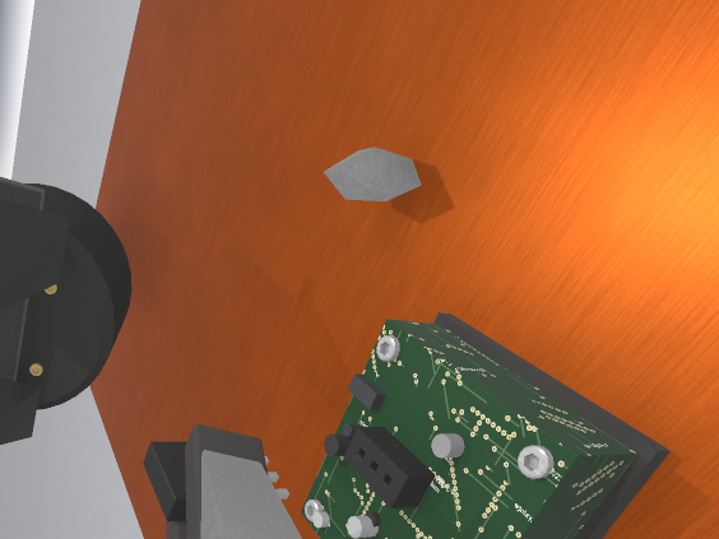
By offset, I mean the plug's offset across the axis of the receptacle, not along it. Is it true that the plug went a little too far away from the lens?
Yes
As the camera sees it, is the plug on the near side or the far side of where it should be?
the far side
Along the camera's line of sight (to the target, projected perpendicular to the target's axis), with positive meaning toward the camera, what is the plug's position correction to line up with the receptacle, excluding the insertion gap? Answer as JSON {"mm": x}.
{"mm": 1.3}
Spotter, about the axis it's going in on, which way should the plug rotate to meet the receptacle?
Counterclockwise
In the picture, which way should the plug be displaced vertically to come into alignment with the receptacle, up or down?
Up
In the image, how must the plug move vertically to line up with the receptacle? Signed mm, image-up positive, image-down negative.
+1.5 mm
